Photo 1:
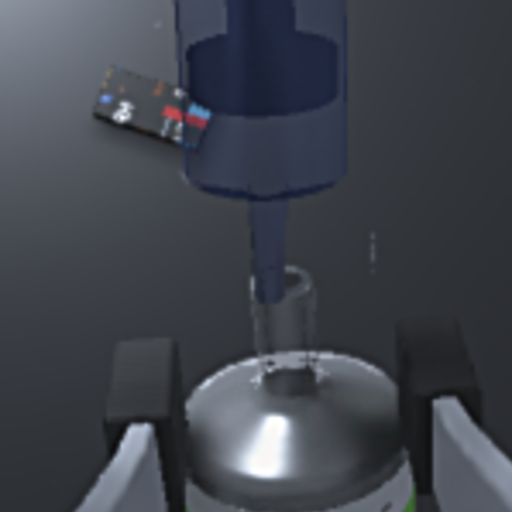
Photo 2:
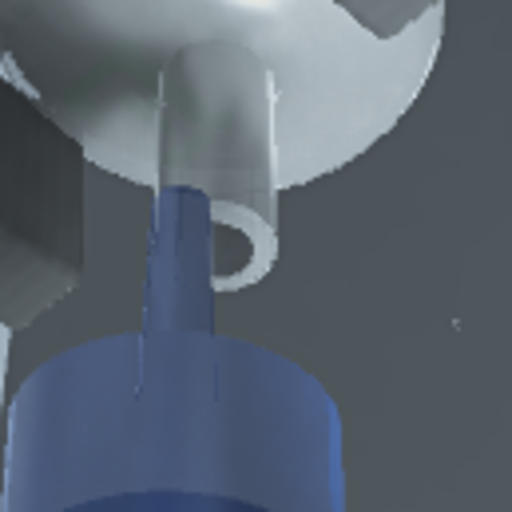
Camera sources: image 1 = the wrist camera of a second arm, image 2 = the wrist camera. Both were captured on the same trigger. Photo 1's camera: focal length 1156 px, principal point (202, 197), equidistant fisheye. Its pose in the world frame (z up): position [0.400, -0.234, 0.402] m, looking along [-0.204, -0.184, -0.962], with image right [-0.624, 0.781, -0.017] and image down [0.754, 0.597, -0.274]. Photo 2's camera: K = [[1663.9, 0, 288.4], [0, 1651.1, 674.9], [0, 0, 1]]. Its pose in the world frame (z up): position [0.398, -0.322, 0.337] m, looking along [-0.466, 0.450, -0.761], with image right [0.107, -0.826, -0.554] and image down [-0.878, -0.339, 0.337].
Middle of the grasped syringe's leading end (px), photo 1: (270, 297)
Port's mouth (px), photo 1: (281, 280)
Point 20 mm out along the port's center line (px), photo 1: (270, 159)
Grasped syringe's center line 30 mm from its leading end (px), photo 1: (263, 102)
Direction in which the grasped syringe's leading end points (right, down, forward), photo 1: [0.05, 0.91, 0.40]
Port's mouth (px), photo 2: (215, 251)
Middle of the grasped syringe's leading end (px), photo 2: (181, 205)
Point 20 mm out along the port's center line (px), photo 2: (214, 458)
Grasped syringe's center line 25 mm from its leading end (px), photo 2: (174, 490)
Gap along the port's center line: 0.3 mm
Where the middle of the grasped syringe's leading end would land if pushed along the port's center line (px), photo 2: (181, 202)
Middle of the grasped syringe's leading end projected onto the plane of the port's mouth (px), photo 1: (270, 299)

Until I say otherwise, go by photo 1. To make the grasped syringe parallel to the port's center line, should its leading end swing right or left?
Right

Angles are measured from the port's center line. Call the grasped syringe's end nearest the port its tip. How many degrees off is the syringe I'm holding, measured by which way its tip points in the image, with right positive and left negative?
-3°

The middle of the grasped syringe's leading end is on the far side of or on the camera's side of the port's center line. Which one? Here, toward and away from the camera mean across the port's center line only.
Camera's side

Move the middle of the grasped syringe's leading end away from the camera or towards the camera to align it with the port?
Away

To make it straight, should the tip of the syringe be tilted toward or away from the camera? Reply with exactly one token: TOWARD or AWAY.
AWAY

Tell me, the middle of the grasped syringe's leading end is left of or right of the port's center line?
Left

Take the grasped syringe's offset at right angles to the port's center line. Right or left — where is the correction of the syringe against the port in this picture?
Right

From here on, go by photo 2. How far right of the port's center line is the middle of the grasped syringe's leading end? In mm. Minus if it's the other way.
-2.6

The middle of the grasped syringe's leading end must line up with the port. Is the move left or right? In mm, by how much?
Right, 2.6 mm
